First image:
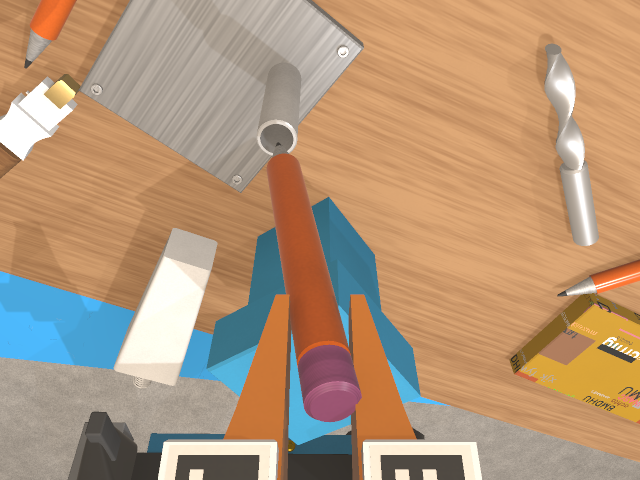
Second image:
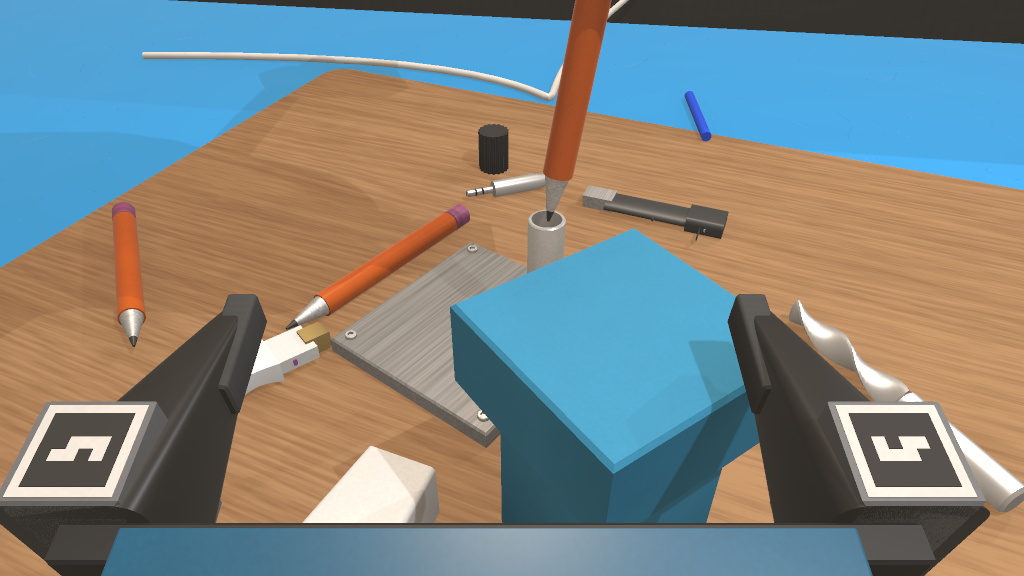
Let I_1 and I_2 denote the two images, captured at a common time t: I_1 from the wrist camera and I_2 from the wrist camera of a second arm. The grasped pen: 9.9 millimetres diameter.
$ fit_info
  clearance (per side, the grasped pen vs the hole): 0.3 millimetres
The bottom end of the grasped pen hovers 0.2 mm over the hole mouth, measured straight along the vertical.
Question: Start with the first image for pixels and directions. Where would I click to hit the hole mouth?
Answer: (276, 139)

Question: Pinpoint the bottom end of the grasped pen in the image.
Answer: (278, 143)

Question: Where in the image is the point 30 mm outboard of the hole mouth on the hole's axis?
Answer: (270, 190)

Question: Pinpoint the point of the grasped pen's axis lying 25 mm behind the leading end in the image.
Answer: (286, 181)

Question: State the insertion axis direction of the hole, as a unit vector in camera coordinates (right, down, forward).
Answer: [0.00, -0.61, 0.79]

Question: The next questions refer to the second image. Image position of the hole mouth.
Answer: (546, 219)

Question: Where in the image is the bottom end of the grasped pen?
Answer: (548, 220)

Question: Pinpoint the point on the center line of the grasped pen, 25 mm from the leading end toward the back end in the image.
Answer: (562, 152)

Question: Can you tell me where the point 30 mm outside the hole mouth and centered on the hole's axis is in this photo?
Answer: (549, 137)

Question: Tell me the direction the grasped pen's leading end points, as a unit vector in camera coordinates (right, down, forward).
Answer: [-0.15, 0.81, 0.57]

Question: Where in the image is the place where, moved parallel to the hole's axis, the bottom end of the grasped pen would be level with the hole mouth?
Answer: (548, 221)

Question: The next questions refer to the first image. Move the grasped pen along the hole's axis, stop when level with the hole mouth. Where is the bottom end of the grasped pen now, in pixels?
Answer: (278, 143)

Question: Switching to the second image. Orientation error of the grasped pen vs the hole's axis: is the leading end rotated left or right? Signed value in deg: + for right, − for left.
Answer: -8

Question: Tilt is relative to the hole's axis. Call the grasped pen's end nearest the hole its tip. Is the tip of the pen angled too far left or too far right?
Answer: Too far left

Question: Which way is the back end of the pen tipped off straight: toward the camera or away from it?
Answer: The back end is tipped away from the camera.

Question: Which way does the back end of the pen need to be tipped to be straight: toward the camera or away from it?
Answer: The back end needs to be tipped toward the camera.

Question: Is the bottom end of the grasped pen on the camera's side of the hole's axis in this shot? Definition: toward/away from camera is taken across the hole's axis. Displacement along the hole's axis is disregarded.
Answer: Yes

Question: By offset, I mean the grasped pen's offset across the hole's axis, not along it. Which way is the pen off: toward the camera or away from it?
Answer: Toward the camera, 1.4 mm.

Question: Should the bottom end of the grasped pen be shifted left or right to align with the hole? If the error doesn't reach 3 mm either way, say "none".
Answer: none

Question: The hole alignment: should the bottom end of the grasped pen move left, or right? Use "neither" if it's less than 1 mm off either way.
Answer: neither

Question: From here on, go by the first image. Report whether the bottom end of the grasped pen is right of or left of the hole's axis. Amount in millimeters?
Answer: 0.6 mm right
